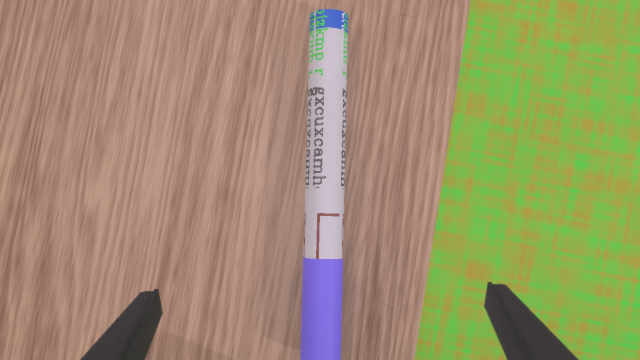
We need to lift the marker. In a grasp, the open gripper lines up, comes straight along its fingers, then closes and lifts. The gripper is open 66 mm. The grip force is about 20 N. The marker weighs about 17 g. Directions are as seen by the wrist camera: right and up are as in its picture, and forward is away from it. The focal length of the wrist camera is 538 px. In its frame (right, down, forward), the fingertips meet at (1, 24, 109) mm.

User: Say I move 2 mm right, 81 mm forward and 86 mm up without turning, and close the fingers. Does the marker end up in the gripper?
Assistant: No.
